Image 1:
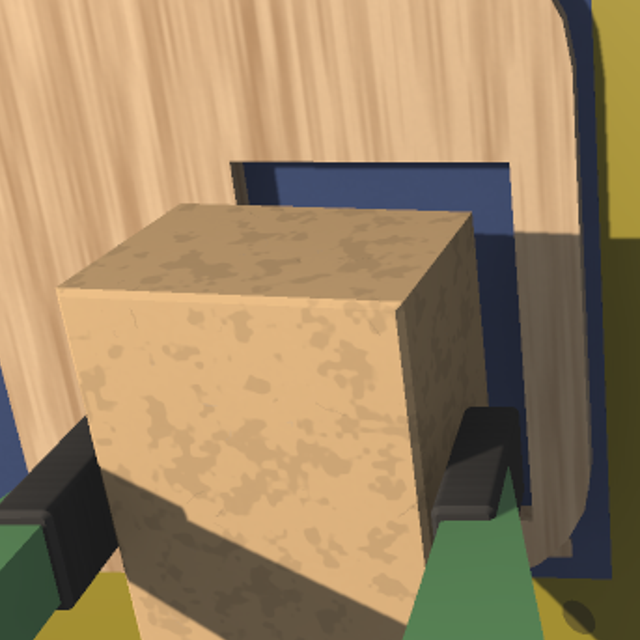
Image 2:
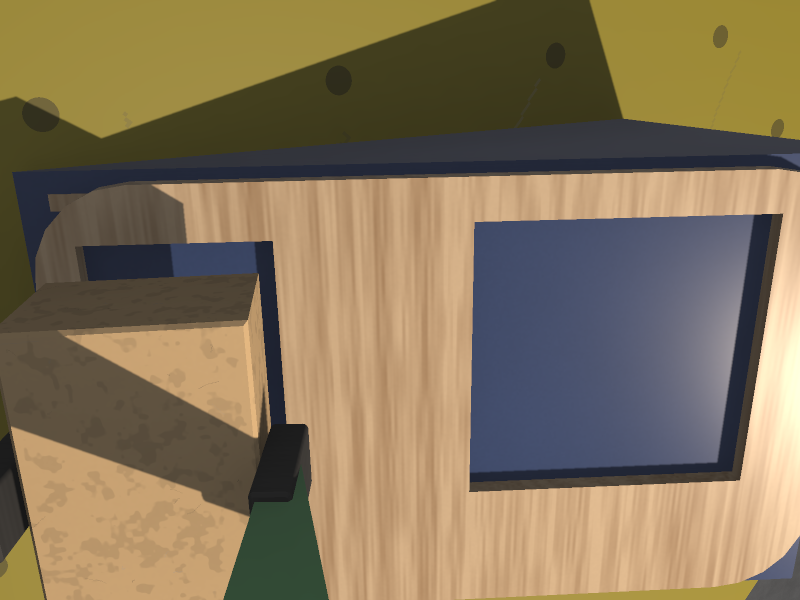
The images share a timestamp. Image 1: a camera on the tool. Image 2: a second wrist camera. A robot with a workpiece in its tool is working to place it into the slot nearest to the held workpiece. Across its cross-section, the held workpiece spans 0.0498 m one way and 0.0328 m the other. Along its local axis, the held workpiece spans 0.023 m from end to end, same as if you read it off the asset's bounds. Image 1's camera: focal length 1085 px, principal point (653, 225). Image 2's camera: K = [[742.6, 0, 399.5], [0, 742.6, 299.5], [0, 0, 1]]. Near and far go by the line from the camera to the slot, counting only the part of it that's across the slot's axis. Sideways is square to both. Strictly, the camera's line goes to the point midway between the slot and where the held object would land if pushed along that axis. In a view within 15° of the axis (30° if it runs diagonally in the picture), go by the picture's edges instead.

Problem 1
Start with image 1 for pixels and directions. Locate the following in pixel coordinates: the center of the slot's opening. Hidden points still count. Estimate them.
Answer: (390, 351)
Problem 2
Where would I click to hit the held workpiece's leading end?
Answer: (353, 405)
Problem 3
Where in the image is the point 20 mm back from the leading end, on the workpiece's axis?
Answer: (278, 510)
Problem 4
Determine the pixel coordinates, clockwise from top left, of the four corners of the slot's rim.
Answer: (229, 161), (509, 162), (533, 521), (287, 515)
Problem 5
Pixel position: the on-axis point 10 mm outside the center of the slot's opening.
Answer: (366, 390)
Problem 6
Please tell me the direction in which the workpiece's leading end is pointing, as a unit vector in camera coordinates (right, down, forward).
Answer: [0.12, -0.37, 0.92]
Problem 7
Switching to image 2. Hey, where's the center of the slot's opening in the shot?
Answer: (190, 376)
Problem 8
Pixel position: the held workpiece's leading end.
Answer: (172, 417)
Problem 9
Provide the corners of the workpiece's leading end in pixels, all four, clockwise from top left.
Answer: (51, 285), (255, 275), (276, 530), (97, 544)
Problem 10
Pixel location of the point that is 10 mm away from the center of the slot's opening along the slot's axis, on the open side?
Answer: (178, 400)
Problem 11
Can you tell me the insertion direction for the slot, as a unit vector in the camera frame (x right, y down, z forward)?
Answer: [-0.05, -0.34, 0.94]
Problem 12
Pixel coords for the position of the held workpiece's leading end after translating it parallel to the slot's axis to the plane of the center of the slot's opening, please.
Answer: (190, 379)
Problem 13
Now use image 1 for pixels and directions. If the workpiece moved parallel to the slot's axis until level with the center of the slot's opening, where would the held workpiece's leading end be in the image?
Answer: (389, 347)
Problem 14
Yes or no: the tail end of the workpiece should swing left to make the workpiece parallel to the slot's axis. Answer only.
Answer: no
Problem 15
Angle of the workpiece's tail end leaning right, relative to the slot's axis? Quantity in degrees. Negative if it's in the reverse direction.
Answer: -3
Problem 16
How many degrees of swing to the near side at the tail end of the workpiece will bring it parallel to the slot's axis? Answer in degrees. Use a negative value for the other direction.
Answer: 3
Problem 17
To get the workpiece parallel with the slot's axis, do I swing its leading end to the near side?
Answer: no
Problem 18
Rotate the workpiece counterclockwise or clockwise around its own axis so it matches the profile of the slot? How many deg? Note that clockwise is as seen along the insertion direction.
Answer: 0°
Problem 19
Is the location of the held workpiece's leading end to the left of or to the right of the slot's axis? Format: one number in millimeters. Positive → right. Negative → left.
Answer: 0
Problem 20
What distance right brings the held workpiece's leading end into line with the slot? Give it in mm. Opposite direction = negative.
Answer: 0
